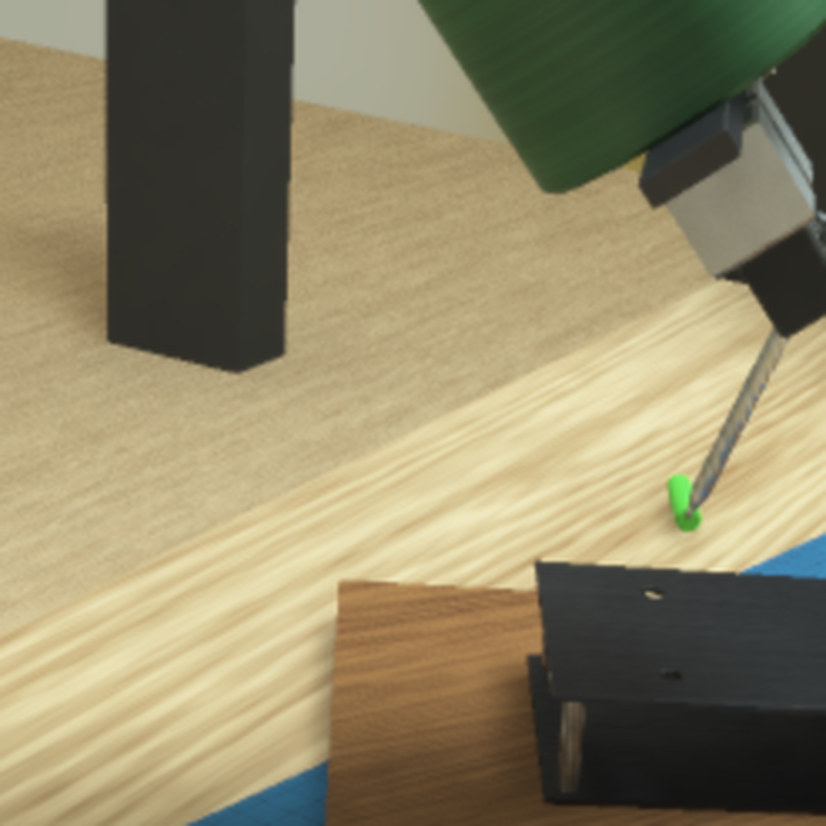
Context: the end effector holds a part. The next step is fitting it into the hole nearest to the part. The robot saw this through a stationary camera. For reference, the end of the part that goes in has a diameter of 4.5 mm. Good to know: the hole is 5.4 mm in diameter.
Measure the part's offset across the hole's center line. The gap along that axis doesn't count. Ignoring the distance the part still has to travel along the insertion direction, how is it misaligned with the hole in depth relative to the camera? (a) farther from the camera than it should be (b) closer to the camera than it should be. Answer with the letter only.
a
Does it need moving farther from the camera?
No.
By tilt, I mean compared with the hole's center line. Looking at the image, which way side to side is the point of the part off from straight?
Left
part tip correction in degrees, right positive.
20
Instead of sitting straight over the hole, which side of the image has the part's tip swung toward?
Left
